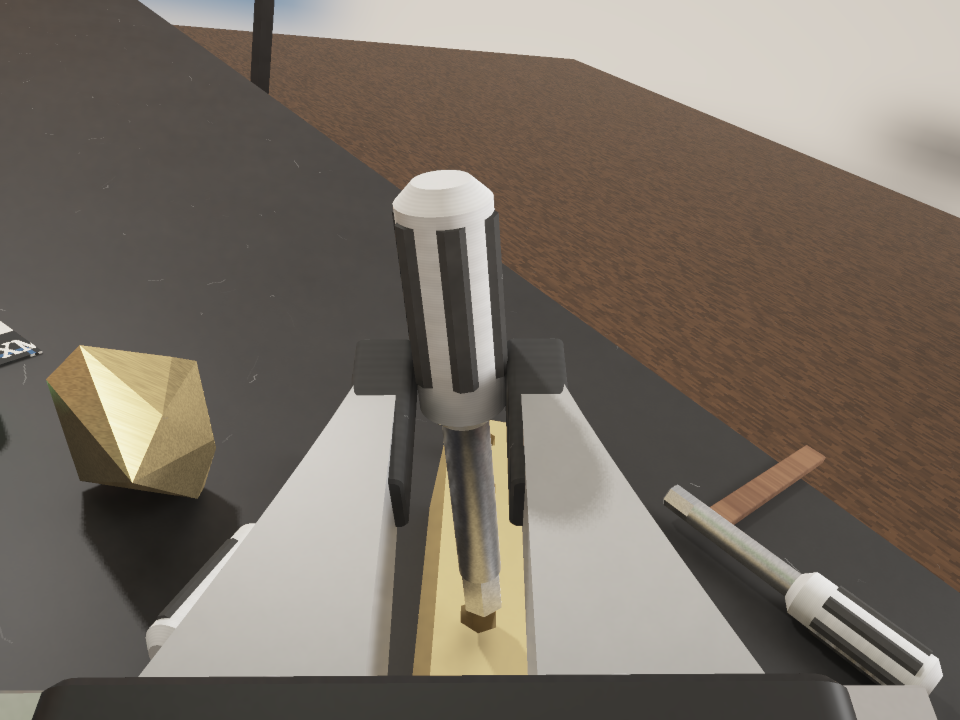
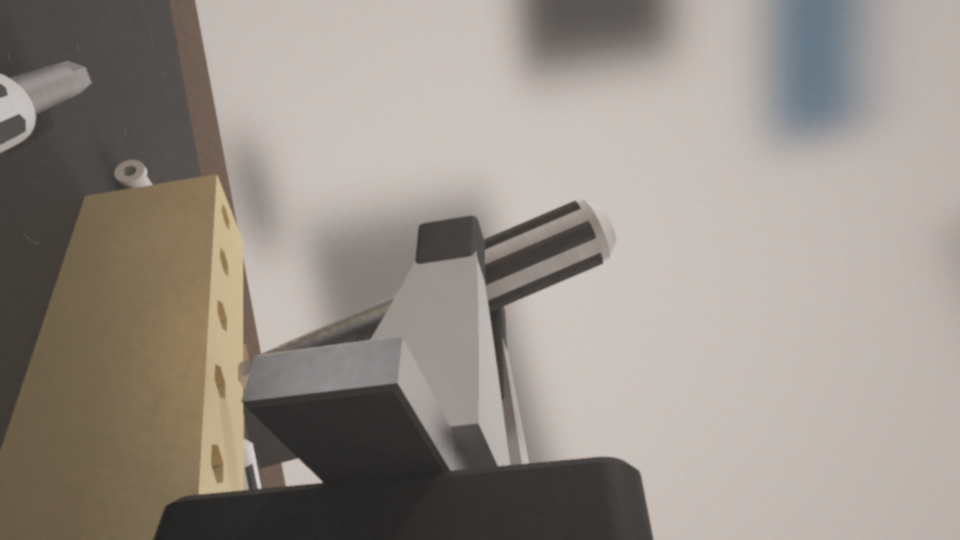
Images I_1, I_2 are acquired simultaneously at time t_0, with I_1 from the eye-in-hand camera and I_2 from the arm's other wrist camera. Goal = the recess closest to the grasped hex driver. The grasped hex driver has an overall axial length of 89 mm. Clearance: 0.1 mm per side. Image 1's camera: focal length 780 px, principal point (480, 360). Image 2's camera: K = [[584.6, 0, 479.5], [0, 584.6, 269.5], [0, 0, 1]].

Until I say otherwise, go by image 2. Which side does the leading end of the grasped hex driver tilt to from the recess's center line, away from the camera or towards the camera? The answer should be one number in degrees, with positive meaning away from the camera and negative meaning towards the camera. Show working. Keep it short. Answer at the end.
If it were straight, the grasped hex driver would be seen about 78° from end-on
It's seen about 66° from end-on
Its rear end leans 78 - 66 = 12° towards the camera, so its leading end points away from the camera
Answer: +12
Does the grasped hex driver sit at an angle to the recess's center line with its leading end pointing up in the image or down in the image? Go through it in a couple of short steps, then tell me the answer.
Leading end at (245, 379)
50 mm back along its center line: (448, 292)
If it were straight, that would be at (459, 329)
The difference has a component of 37.0 px up in the image
At about 4.27 px/mm, that's 37.0 / 4.27 = 8.7 mm
Its rear end leans asin(8.7 / 50) = 10° that way, so its leading end points down in the image
Answer: down
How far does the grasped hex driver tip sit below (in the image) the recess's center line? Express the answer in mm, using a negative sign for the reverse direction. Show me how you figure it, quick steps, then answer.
Leading end at (245, 379), recess at (220, 381)
Gap along the axis ≈ 5.5 mm
Pushed straight in, it lands at (220, 385)
Its miss has a component of 3.9 px down in the image
Scale that way ≈ 4.46 px/mm
Offset = 3.9 / 4.46 = 0.9 mm
Answer: +0.9
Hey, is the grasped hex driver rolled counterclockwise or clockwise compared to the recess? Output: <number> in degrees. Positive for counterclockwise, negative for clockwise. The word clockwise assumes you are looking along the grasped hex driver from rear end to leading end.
+3
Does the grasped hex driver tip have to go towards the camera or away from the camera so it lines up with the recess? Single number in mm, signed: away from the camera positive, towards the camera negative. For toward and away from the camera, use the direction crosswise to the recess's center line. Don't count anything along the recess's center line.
+0.7
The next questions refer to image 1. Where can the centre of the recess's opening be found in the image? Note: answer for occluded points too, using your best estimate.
(478, 616)
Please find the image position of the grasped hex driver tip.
(483, 602)
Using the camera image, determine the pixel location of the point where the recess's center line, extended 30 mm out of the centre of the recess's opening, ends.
(509, 510)
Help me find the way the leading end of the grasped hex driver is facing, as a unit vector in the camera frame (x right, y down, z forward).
[0.07, 0.86, 0.51]
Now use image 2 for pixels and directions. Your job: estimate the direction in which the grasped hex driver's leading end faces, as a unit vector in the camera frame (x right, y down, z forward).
[-0.92, 0.39, 0.00]
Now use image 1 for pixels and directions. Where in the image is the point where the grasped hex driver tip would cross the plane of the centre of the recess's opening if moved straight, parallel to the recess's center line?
(478, 620)
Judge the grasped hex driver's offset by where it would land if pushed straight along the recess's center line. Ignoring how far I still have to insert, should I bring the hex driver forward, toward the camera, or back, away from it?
I should bring it back.
